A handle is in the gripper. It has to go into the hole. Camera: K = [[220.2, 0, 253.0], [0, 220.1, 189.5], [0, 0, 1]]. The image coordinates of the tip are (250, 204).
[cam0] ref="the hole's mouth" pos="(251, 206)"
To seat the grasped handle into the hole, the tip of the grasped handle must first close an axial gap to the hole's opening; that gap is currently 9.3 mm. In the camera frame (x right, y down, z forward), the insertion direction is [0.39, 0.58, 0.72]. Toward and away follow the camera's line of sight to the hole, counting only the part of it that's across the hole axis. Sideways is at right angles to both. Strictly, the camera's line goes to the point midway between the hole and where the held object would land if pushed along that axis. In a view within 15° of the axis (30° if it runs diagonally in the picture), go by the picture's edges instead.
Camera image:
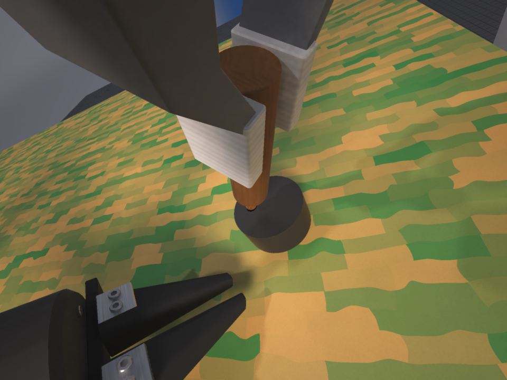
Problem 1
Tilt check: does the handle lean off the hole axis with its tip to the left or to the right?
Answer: Left
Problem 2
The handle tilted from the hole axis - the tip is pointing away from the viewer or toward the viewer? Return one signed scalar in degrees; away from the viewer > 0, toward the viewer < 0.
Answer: 23
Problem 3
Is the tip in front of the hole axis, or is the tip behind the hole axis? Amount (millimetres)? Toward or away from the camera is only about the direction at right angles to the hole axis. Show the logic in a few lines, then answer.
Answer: Tip at (250, 204), hole at (251, 206)
Gap along the axis ≈ 9.3 mm
Pushed straight in, it lands at (256, 211)
Its miss has a component of 6.7 px toward the viewer
Scale that way ≈ 1.05 px/mm
Offset = 6.7 / 1.05 = 6.4 mm
So: 6.4 mm in front
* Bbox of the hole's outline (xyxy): [246, 201, 257, 211]
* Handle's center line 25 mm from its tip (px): (250, 188)
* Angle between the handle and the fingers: 0°
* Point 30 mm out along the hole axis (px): (233, 181)
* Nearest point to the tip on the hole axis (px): (246, 199)
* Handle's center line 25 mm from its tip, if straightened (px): (234, 182)
